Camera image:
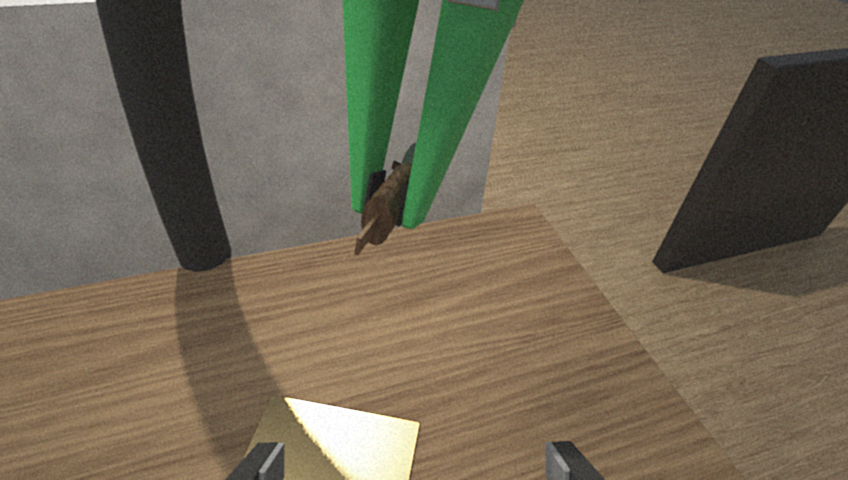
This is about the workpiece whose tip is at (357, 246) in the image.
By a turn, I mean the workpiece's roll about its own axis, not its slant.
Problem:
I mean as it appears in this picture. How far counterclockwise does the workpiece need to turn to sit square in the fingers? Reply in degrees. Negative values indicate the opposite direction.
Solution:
+10.9

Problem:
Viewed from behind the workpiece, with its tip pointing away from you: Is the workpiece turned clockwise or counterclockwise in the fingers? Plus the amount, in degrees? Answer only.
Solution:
10.9 degrees counterclockwise

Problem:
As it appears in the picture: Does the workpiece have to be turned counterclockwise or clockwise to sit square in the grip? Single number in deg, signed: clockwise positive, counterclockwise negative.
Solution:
-10.9

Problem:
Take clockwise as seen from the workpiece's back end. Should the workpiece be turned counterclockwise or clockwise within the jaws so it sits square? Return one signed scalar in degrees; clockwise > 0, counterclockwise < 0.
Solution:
+10.9
